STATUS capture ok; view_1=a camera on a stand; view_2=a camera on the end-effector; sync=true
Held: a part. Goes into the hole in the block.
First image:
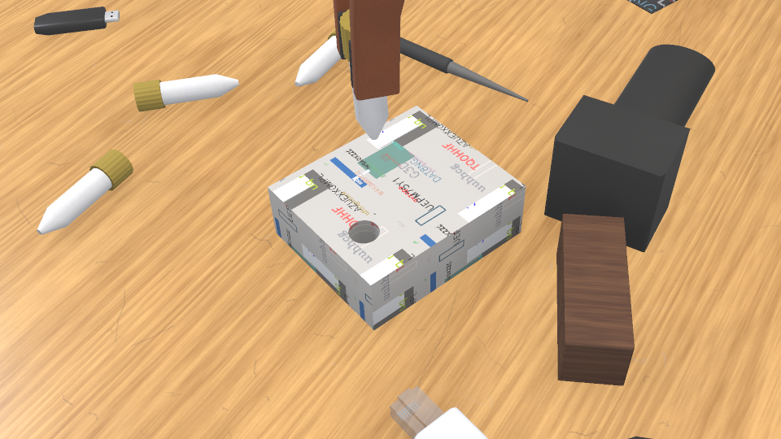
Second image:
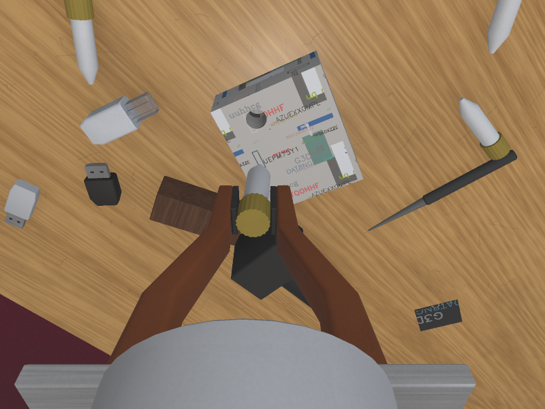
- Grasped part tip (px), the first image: (374, 137)
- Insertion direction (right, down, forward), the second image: [0.01, -0.58, 0.82]
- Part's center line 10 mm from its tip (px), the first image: (371, 114)
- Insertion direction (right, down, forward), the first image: [0.03, 0.69, 0.72]
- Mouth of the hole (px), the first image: (364, 231)
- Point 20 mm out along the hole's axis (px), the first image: (361, 191)
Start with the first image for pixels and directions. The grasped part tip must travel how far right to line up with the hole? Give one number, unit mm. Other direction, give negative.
-6
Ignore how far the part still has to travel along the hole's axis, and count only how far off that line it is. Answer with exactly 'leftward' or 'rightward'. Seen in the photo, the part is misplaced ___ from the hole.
rightward
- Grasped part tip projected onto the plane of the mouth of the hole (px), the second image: (262, 129)
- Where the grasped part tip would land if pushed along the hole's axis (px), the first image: (379, 222)
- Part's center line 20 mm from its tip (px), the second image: (257, 188)
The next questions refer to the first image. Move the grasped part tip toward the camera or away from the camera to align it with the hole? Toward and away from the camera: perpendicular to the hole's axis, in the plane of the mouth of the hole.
Toward
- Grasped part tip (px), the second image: (260, 166)
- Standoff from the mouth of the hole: 40 mm
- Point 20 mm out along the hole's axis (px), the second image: (254, 135)
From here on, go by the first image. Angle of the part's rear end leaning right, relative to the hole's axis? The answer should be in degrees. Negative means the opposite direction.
-2
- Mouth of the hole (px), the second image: (256, 119)
